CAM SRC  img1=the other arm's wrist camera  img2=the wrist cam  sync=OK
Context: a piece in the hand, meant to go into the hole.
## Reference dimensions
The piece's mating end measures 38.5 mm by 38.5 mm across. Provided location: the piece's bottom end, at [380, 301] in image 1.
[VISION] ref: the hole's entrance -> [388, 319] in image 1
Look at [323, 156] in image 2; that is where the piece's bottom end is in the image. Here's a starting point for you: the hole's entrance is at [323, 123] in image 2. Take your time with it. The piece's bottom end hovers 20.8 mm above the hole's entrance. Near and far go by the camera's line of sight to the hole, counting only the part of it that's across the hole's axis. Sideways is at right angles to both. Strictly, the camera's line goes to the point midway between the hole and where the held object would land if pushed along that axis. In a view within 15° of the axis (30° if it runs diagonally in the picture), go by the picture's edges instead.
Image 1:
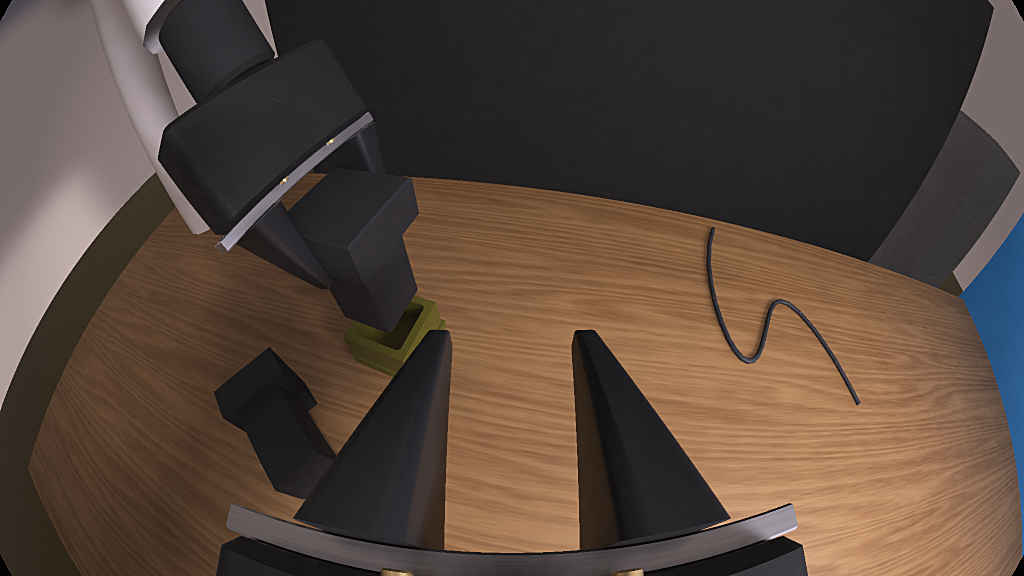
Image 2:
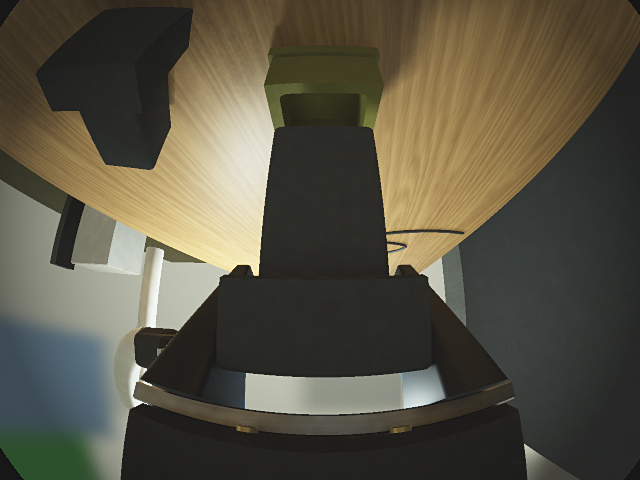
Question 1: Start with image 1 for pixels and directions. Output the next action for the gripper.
It's lined up and straight, so push it straight in.
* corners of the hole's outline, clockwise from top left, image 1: [380, 291], [425, 305], [399, 351], [353, 333]
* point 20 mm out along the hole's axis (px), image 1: [380, 302]
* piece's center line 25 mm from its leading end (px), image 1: [369, 276]
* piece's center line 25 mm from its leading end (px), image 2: [323, 207]
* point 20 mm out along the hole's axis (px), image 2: [323, 154]
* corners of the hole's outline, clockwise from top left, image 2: [278, 94], [368, 94], [358, 148], [288, 148]
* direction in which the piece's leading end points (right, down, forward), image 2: [0.00, -0.95, 0.32]
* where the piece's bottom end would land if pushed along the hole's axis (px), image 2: [323, 123]
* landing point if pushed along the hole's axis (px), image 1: [388, 319]
